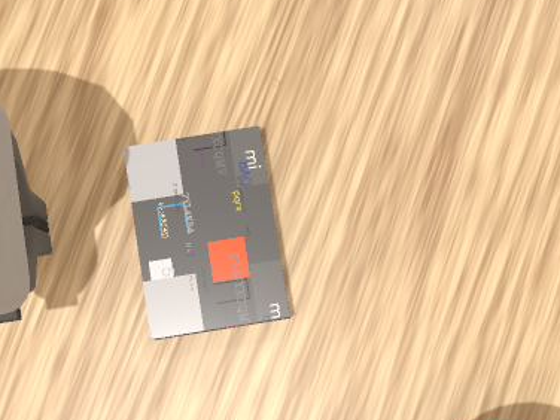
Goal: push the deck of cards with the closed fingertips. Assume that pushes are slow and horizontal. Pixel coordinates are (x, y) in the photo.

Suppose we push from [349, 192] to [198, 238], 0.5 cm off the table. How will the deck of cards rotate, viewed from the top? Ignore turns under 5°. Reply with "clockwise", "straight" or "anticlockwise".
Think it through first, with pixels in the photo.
In the photo, it goes mostly left.
The center of mass is at [207, 233].
The push's line passes through the center of mass.
Pushing left, through the center of mass, slides it with almost no turn.
Answer: straight
